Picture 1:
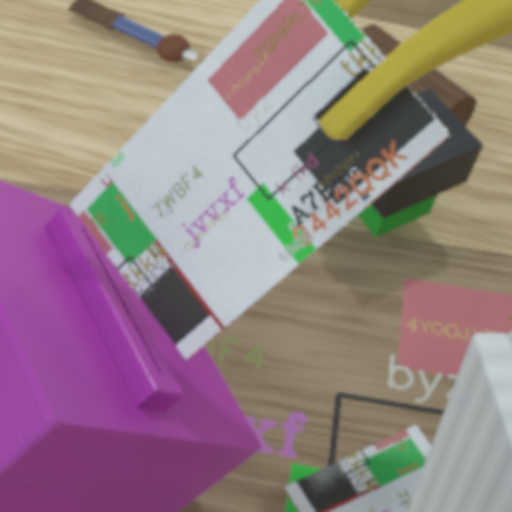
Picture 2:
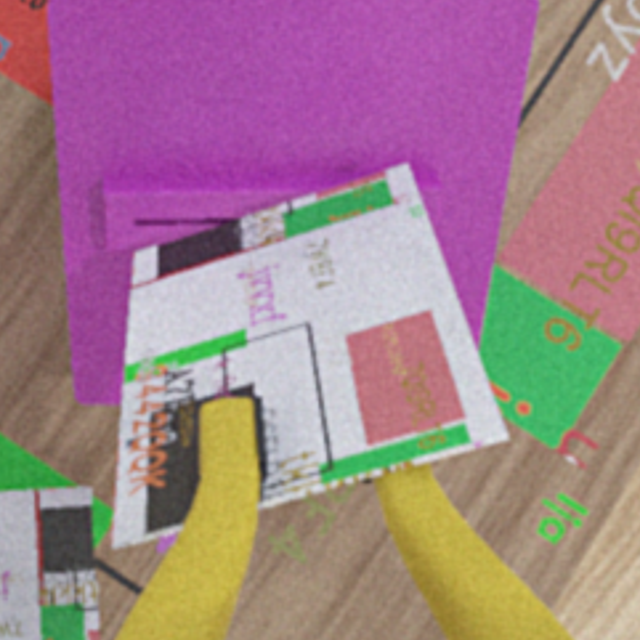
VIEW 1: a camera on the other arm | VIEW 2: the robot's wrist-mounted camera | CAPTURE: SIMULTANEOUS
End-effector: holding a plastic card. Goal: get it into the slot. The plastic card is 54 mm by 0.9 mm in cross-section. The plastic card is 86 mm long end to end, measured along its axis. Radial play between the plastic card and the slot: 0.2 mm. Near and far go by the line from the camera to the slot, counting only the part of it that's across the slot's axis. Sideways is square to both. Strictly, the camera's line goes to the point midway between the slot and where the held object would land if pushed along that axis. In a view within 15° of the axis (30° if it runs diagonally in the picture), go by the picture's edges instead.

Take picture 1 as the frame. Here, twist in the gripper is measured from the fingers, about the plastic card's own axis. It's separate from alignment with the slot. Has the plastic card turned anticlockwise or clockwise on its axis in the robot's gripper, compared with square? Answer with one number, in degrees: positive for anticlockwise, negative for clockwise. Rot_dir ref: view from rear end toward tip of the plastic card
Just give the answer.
20

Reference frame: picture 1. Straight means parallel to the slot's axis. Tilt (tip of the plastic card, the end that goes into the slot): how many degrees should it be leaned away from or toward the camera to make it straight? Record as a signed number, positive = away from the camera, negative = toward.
-4°

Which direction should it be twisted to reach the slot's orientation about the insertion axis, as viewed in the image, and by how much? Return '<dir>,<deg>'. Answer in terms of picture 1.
clockwise,20

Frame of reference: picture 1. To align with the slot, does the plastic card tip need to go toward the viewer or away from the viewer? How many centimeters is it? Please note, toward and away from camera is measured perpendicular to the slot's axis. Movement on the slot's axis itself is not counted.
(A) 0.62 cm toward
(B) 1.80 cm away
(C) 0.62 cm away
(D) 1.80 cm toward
C

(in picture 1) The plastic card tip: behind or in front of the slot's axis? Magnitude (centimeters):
0.62 cm in front
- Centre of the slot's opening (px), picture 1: (120, 298)
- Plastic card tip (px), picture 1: (127, 280)
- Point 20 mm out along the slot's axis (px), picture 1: (170, 251)
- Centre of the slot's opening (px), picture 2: (272, 220)
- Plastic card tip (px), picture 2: (268, 210)
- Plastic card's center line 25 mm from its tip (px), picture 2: (276, 273)
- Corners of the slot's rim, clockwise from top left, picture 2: (138, 219), (405, 215), (405, 221), (138, 225)
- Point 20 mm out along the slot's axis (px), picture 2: (282, 274)
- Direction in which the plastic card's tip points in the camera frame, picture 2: [0.00, -0.56, 0.83]
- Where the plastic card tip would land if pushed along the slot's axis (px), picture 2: (265, 191)
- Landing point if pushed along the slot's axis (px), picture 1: (108, 298)

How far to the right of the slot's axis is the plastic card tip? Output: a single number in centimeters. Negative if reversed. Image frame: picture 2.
-0.04
